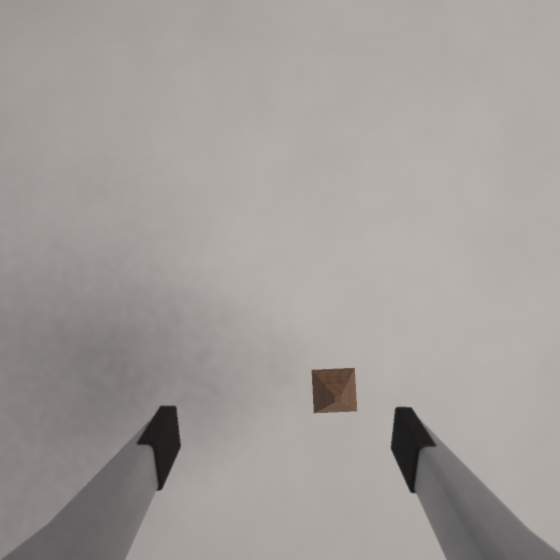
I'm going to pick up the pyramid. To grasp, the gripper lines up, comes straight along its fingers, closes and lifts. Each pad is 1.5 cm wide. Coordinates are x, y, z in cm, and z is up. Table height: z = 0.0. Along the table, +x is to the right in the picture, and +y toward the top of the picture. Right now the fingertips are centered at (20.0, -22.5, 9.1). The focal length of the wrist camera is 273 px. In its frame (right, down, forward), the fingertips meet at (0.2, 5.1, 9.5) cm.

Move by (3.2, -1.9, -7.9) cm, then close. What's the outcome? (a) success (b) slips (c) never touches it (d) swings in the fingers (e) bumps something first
b

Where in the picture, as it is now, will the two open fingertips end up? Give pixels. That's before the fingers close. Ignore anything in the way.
(277, 392) and (394, 392)

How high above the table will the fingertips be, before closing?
1.2 cm
